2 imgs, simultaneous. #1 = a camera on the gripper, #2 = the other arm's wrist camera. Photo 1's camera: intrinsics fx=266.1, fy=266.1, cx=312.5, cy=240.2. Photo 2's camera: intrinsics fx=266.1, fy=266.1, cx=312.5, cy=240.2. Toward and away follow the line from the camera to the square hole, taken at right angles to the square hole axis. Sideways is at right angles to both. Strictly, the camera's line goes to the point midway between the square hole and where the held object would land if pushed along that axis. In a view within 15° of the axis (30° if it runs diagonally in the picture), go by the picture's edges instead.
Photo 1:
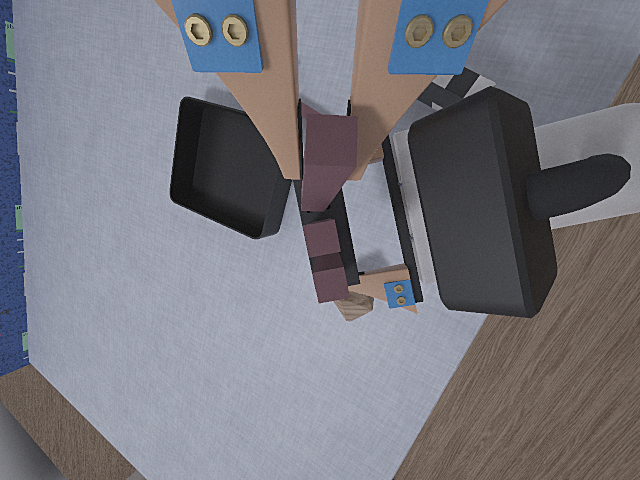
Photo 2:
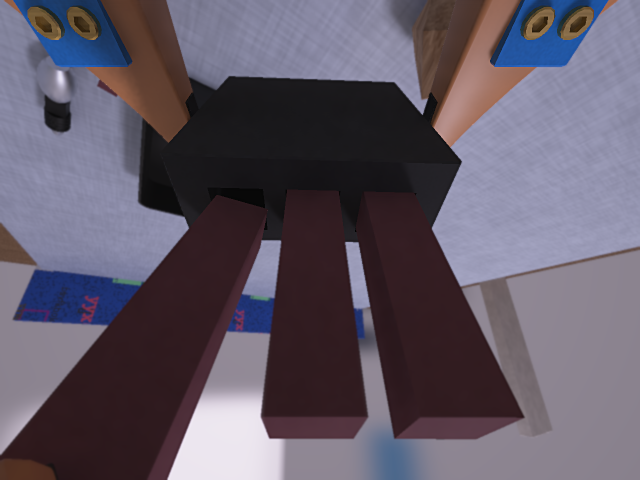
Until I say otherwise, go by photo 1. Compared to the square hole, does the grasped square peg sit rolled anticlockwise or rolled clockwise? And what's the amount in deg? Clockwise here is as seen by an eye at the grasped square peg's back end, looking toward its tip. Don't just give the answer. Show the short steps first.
Across its tip, its midline runs from [301, 199] to [324, 200]
Matched to the square hole, that would run from [301, 202] to [324, 197]
So it's rolled about 13° clockwise
=> 13° clockwise
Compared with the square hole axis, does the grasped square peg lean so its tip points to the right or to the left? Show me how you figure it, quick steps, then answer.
Tip at [312, 199]
50 mm back along its center line: [320, 176]
If it were straight, that would be at [306, 191]
The difference has a component of 14.0 px to the right
At about 2.6 px/mm, that's 14.0 / 2.6 = 5.4 mm
Its back end leans asin(5.4 / 50) = 6° that way, so its tip points to the left
=> left
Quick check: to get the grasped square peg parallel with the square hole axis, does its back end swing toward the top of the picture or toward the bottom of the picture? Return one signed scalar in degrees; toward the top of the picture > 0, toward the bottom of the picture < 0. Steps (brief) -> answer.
Tip at [312, 199]
50 mm back along its center line: [320, 176]
If it were straight, that would be at [306, 191]
The difference has a component of 15.5 px toward the top of the picture
At about 2.64 px/mm, that's 15.5 / 2.64 = 5.9 mm
Its back end leans asin(5.9 / 50) = 7° that way, so its tip points toward the bottom of the picture
=> -7
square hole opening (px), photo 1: [316, 198]
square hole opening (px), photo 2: [239, 210]
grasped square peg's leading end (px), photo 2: [239, 222]
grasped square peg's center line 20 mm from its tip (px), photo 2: [210, 274]
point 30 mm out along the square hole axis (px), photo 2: [208, 307]
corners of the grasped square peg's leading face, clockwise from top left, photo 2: [216, 194], [268, 209], [260, 247], [214, 235]
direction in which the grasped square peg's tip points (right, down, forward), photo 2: [0.08, -0.59, 0.80]
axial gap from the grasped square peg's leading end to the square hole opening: 2.7 mm
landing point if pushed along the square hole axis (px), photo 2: [241, 216]
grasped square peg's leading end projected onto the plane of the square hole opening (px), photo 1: [313, 200]
